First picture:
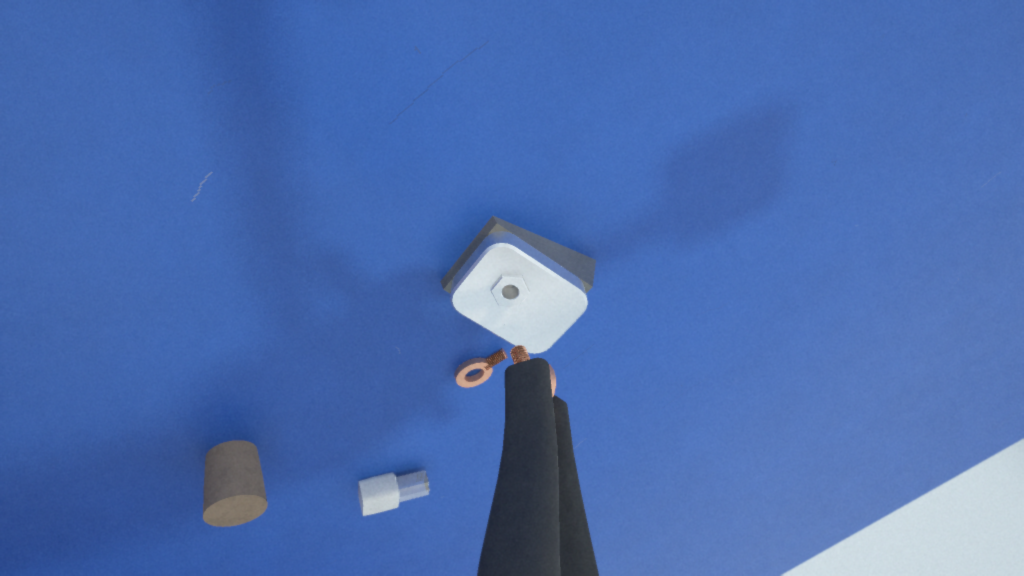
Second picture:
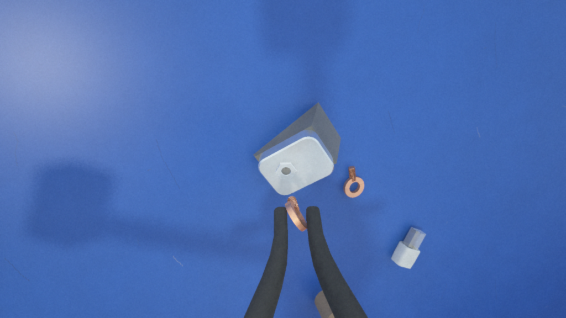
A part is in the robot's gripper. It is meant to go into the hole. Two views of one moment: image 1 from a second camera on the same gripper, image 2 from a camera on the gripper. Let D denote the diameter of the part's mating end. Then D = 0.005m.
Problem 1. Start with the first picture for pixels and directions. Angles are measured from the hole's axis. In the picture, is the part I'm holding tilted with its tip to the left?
Yes
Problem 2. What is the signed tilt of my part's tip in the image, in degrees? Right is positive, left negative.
-12°
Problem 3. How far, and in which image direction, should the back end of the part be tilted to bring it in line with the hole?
12° to the left
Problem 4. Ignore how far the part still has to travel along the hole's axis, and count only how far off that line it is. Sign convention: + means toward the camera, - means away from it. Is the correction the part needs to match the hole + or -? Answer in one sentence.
The correction is +.
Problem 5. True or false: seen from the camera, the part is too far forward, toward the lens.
False
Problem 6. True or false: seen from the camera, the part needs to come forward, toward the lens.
True
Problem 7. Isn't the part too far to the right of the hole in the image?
Yes
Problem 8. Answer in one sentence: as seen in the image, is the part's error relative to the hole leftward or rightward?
Its error is rightward.
